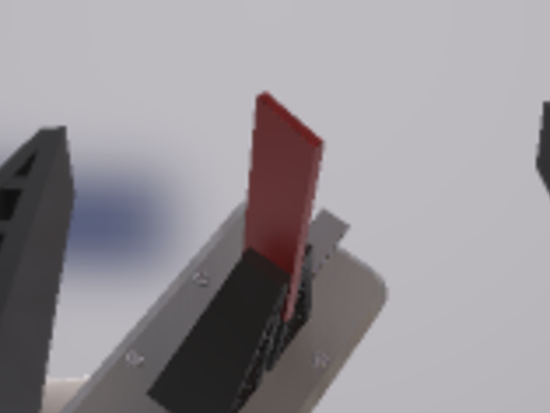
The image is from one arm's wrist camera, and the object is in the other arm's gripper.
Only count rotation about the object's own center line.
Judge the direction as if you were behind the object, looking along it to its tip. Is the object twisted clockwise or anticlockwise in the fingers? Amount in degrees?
Anticlockwise, 15 degrees
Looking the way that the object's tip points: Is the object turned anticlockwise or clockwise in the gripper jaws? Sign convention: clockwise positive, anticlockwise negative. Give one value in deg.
-15
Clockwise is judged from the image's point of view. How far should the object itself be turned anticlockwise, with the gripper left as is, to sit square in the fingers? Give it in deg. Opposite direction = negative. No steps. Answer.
15
